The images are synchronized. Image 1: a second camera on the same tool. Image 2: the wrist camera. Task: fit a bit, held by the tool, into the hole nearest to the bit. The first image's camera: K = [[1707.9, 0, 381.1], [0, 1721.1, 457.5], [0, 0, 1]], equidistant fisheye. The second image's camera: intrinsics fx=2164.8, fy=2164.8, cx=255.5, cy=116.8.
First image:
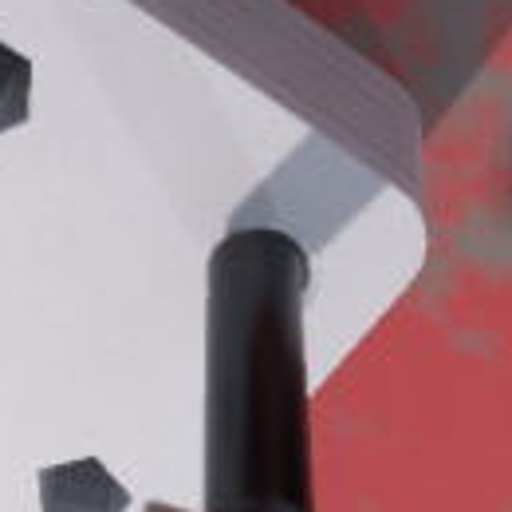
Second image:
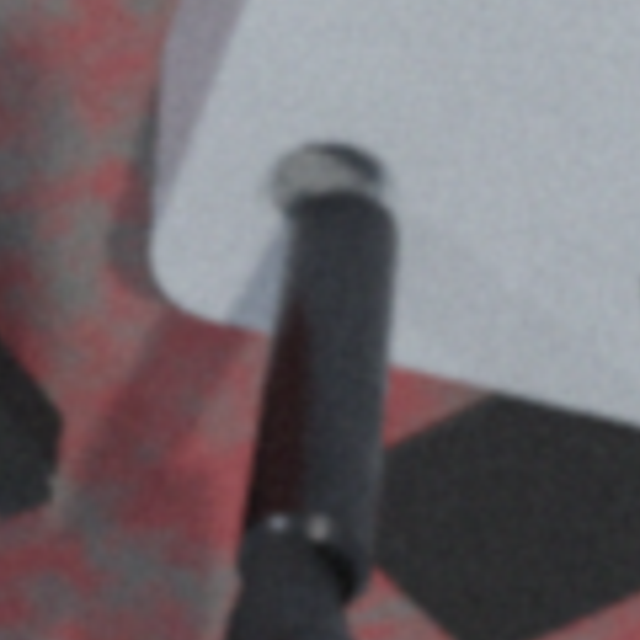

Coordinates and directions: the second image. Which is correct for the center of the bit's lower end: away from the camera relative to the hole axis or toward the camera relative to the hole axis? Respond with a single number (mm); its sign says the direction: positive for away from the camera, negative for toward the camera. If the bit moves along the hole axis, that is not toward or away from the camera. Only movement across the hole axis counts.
2
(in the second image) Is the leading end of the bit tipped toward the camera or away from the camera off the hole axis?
Away
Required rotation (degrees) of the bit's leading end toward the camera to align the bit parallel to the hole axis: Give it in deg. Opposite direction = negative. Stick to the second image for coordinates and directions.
5.0
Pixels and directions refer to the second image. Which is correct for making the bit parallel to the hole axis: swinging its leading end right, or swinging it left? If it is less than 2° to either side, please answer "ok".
Left
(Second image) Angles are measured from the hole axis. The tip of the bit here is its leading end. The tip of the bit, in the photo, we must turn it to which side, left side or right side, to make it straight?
left
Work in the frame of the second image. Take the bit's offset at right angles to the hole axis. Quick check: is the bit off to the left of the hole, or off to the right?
It's off to the right.
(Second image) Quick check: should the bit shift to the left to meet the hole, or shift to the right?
It should shift to the left.
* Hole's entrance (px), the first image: (262, 276)
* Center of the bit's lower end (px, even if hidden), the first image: (253, 265)
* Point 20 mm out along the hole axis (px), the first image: (245, 405)
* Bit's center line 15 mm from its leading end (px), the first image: (255, 377)
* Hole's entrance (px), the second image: (327, 196)
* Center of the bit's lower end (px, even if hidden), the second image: (344, 230)
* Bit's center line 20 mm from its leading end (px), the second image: (321, 419)
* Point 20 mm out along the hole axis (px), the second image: (336, 402)
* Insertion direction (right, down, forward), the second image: [0.00, -0.60, 0.80]
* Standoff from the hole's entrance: 2 mm
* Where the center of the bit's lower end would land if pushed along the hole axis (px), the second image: (343, 214)
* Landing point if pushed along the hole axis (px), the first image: (254, 255)
